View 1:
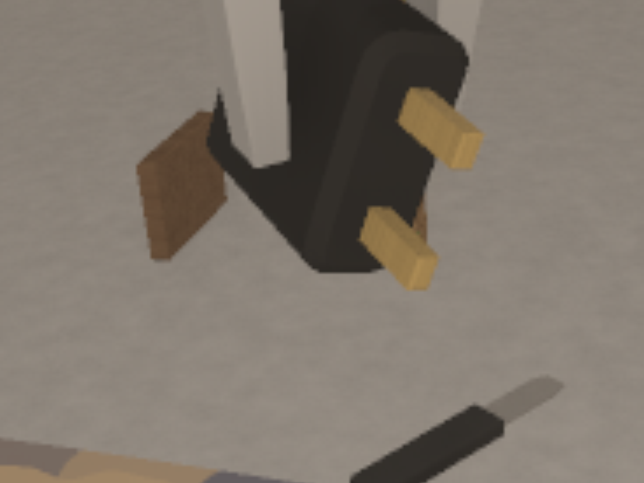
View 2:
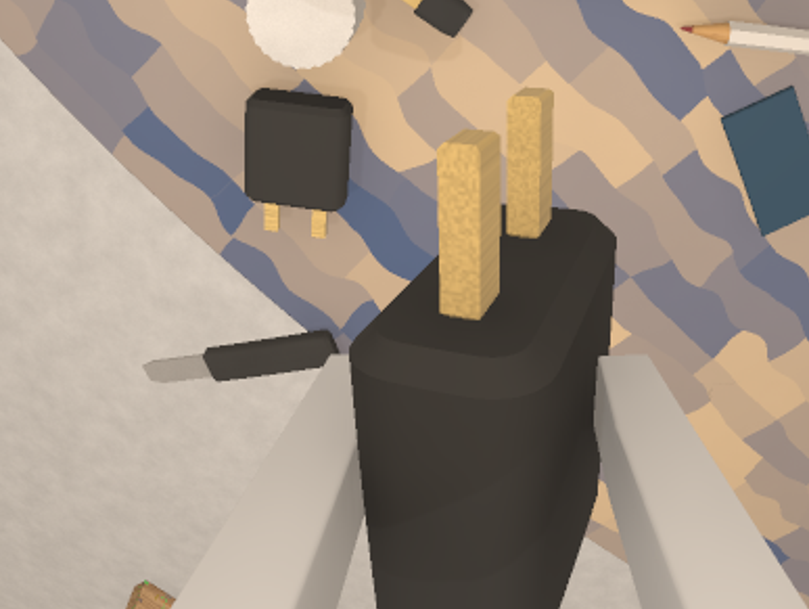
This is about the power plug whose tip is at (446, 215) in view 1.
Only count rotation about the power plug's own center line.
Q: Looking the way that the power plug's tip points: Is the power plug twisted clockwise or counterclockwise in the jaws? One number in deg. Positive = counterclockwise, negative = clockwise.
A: 17.9
